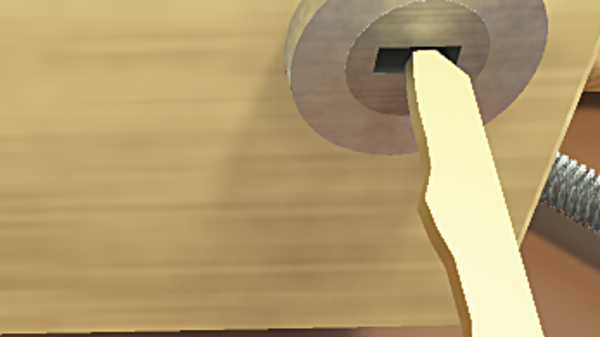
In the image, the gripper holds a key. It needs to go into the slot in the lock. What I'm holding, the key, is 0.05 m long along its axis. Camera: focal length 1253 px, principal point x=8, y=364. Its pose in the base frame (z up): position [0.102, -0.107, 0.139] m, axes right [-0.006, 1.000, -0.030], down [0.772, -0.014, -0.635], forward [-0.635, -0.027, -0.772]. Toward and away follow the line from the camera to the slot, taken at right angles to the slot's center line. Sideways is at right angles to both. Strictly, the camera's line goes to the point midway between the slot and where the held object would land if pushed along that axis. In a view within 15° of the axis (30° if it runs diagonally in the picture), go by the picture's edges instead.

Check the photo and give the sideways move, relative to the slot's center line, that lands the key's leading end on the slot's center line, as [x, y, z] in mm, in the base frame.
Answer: [0.0, 0.0, -0.7]
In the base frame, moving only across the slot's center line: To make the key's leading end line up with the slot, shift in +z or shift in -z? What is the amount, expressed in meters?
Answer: 0.0007 m -z
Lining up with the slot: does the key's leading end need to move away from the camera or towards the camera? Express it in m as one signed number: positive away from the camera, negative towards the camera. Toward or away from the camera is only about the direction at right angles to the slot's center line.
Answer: 0.0006
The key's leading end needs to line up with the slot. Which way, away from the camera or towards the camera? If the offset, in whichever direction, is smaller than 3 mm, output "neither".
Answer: neither
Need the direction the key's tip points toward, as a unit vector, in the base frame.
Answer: [-0.94, -0.11, 0.33]
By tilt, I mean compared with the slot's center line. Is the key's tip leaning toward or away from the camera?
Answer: It's leaning toward the camera.
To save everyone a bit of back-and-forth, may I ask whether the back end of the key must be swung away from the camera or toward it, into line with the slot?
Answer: Toward
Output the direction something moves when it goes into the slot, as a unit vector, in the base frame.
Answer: [-1.00, -0.01, 0.00]
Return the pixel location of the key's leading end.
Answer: x=420, y=57
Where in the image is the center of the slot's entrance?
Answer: x=416, y=59
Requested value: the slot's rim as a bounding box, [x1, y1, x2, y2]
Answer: [372, 45, 462, 73]
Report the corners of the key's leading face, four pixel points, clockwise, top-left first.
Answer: x=413, y=51, x=434, y=49, x=426, y=63, x=405, y=65
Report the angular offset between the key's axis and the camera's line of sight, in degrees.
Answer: 60
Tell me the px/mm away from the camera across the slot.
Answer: 8.6
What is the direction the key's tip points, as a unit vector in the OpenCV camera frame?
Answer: [-0.12, -0.93, 0.35]
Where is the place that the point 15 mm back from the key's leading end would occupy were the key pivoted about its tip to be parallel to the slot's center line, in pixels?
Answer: x=458, y=171
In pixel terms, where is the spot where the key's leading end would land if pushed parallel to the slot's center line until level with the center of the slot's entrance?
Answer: x=418, y=53
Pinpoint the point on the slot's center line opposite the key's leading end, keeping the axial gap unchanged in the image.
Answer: x=418, y=64
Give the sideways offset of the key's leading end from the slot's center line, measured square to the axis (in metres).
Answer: 0.0007
